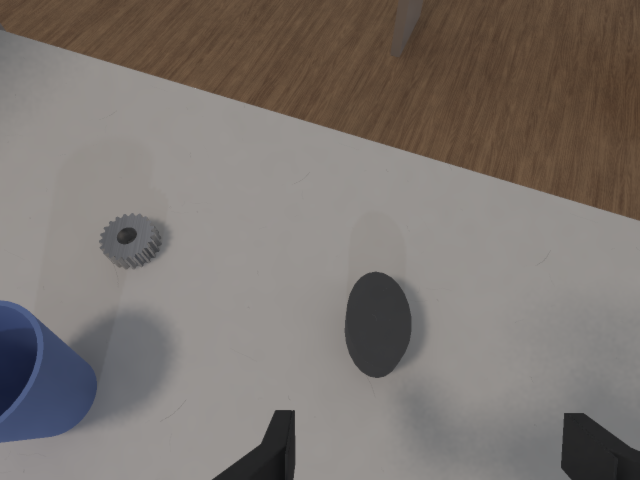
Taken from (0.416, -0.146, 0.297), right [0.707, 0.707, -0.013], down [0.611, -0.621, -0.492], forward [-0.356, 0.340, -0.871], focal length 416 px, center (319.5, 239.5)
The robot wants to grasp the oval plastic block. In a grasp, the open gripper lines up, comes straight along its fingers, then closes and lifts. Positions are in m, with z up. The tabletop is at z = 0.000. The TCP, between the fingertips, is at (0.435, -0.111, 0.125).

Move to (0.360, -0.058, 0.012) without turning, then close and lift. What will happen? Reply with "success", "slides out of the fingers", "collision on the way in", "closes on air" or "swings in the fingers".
success

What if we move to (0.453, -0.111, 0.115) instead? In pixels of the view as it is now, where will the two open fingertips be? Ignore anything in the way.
(329, 476) and (593, 479)

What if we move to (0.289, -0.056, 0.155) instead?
(168, 107) and (373, 107)

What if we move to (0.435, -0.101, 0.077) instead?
(317, 428) and (523, 430)

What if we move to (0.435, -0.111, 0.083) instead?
(301, 444) and (516, 446)

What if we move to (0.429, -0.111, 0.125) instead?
(285, 425) and (548, 428)

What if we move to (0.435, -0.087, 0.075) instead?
(337, 407) and (536, 409)
